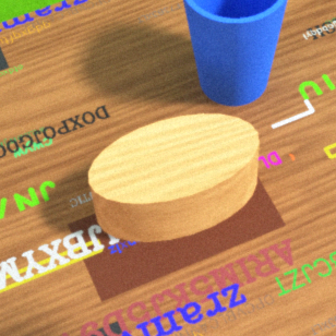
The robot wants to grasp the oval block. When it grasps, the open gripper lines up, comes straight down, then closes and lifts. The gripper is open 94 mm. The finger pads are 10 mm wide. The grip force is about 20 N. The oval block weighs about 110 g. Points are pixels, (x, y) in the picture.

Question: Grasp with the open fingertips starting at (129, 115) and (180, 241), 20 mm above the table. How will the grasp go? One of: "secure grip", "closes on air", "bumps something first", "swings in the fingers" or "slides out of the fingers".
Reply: secure grip
